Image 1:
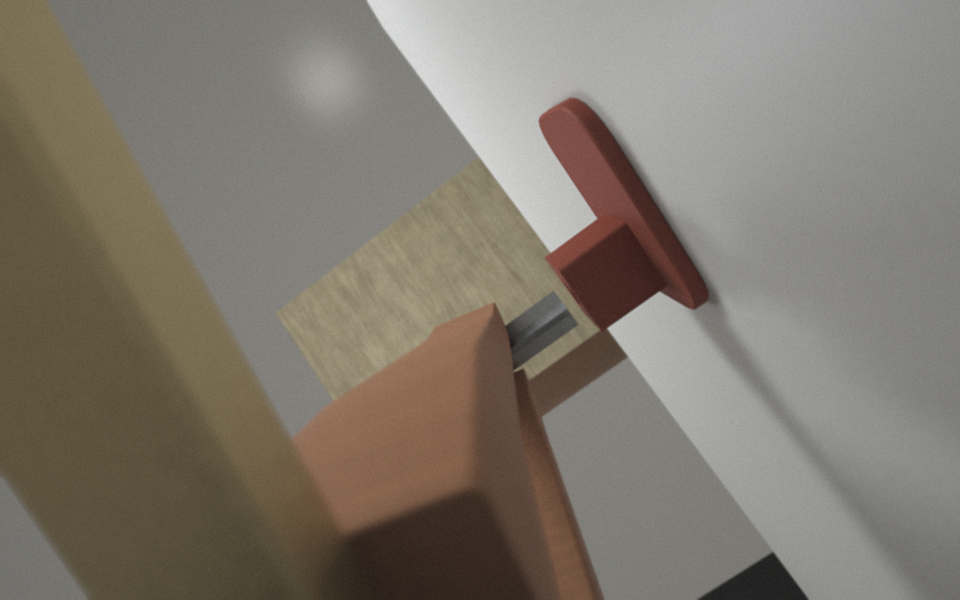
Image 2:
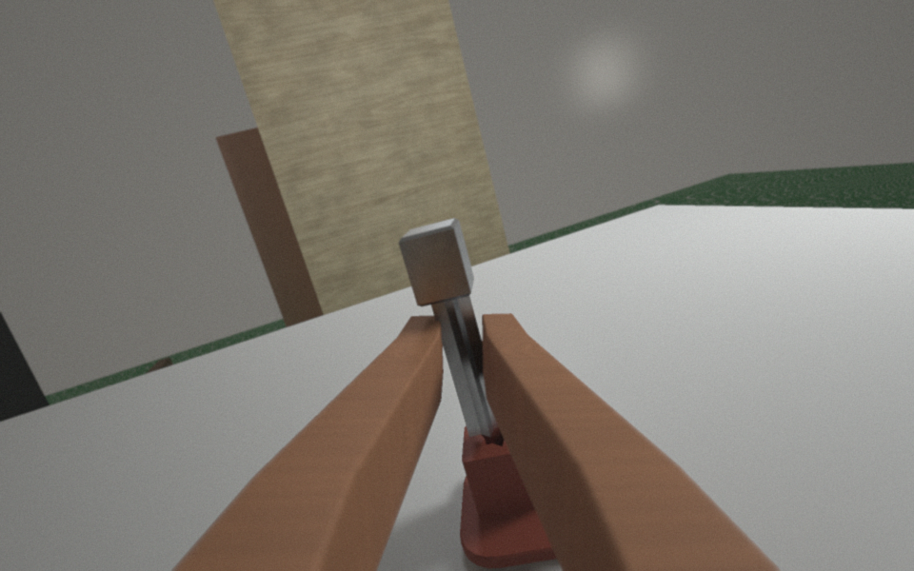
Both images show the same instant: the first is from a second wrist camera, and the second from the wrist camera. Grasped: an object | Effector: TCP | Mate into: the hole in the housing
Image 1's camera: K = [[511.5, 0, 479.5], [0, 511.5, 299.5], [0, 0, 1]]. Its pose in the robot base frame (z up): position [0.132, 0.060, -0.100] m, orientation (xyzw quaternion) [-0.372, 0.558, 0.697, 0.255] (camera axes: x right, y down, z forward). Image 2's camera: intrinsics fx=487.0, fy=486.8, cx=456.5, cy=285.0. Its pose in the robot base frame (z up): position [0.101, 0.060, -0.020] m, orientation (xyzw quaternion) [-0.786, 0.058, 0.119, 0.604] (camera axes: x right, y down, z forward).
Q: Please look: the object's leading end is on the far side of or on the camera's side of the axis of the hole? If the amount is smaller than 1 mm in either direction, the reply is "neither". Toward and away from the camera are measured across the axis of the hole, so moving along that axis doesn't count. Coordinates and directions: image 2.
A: neither
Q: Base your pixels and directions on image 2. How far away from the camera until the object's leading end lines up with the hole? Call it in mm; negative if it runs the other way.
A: -0.4
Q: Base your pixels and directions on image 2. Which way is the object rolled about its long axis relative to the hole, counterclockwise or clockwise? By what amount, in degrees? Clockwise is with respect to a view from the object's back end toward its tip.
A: Clockwise, 1.7°
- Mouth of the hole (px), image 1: (571, 293)
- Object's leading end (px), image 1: (565, 307)
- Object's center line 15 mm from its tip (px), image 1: (524, 337)
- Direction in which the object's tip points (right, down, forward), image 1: [0.80, -0.59, -0.10]
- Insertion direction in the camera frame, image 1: [0.80, -0.59, -0.10]
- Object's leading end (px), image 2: (485, 427)
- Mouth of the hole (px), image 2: (495, 436)
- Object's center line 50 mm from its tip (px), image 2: (445, 284)
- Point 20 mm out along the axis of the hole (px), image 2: (480, 382)
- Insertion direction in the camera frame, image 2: [0.26, 0.94, 0.24]
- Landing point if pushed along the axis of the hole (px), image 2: (488, 437)
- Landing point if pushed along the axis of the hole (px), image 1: (576, 299)
